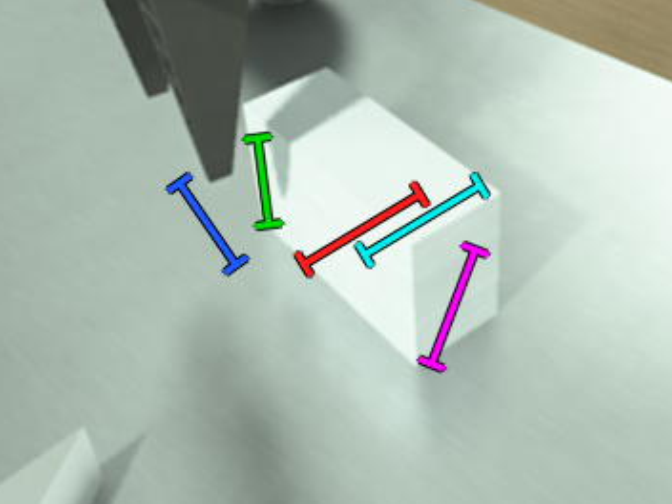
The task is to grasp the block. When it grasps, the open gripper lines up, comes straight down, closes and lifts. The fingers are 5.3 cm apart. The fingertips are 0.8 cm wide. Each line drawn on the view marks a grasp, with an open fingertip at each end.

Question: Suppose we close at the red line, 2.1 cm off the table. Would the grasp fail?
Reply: No
